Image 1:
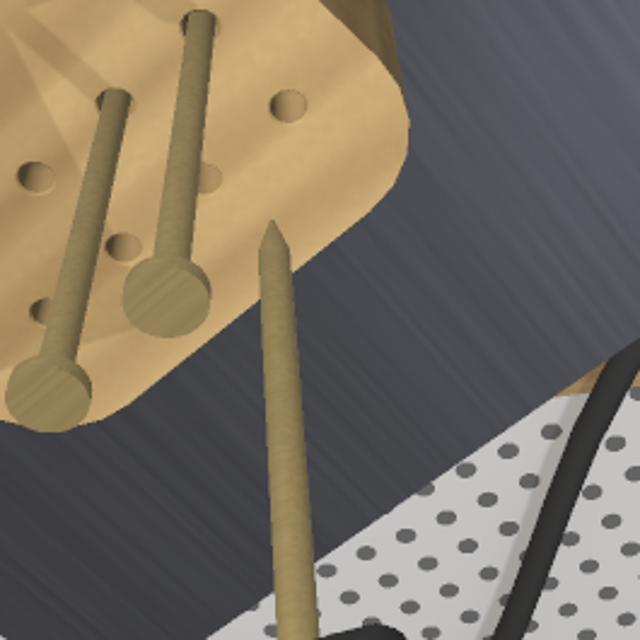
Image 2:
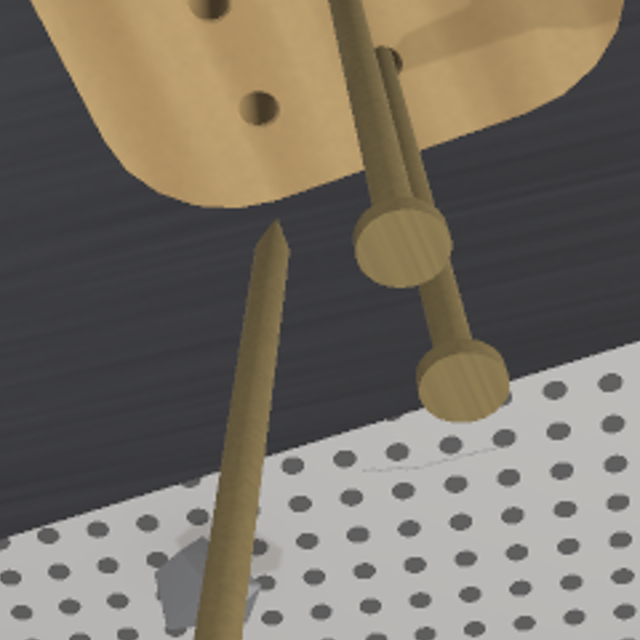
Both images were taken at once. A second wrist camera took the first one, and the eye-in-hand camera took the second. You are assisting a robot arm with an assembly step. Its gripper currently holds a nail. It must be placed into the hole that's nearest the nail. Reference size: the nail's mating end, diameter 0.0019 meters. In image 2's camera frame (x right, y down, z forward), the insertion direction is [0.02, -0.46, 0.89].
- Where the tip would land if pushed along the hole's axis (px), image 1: (273, 109)
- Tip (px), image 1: (272, 221)
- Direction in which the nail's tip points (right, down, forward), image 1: [-0.07, -0.60, 0.80]
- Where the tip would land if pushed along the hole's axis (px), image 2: (262, 96)
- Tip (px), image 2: (276, 221)

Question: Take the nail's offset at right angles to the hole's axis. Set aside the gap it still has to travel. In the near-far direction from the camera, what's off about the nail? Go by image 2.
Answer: It's too near the camera.

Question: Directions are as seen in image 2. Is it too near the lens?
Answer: Yes

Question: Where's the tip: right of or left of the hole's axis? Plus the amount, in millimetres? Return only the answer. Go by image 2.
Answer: 0 mm
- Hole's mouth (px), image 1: (288, 108)

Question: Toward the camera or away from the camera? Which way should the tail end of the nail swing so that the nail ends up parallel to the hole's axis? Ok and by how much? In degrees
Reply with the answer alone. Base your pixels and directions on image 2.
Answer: Away, 1 deg
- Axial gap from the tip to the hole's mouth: 14 mm
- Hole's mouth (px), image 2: (257, 109)
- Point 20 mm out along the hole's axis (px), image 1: (289, 271)
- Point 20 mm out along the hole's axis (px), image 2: (276, 295)
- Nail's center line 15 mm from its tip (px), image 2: (251, 396)
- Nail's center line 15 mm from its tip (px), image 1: (283, 408)

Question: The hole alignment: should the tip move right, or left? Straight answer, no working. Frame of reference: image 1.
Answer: Right

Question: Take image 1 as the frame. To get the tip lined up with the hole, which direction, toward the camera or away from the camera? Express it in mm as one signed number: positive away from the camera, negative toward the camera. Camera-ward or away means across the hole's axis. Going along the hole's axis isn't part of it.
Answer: 0

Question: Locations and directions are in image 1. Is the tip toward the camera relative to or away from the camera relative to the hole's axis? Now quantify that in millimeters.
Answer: 0 mm

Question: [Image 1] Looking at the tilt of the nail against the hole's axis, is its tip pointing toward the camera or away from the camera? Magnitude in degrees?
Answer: Toward, 8 deg

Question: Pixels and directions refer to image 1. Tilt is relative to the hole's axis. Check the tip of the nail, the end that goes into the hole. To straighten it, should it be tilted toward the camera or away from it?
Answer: Away from it
